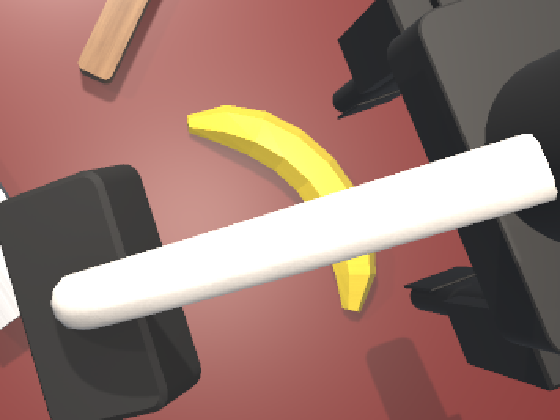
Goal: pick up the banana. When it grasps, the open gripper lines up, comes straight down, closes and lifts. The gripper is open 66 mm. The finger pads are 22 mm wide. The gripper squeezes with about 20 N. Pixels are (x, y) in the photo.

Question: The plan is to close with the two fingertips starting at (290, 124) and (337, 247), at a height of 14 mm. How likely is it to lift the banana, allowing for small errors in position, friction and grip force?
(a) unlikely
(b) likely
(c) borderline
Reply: a
